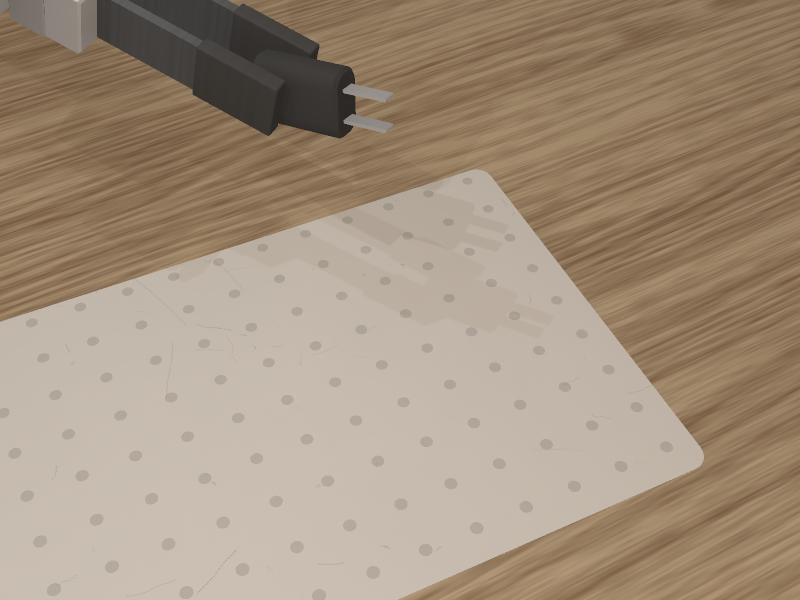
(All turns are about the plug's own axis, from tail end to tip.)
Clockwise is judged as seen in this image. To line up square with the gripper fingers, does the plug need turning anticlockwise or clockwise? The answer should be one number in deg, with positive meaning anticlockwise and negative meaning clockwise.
12.8

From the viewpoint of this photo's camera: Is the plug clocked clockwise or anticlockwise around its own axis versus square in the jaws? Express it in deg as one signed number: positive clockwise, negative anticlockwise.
12.8

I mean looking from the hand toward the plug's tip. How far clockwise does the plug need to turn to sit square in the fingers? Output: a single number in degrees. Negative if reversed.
12.8

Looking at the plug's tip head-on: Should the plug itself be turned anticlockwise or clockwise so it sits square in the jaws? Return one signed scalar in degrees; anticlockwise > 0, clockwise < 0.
12.8
